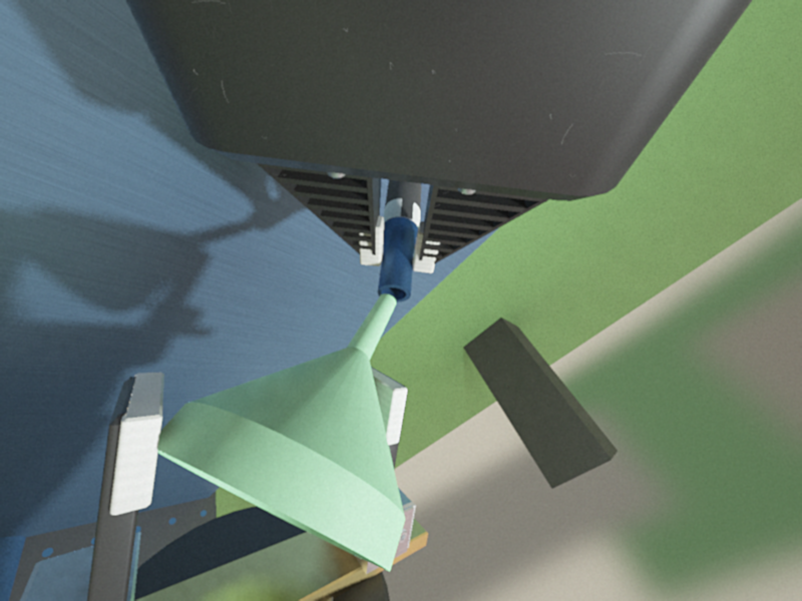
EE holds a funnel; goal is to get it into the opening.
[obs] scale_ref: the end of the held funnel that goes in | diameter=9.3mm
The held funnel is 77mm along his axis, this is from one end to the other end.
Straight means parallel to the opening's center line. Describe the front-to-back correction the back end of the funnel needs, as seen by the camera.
Leaning away from the camera
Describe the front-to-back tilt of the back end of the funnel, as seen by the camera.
Leaning toward the camera
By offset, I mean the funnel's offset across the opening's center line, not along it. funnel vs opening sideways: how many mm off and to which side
2.4 mm, left
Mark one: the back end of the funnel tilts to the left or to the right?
left
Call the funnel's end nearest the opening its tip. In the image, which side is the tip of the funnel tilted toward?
Right
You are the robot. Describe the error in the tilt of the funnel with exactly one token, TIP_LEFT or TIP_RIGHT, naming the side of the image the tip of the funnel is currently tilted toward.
TIP_RIGHT
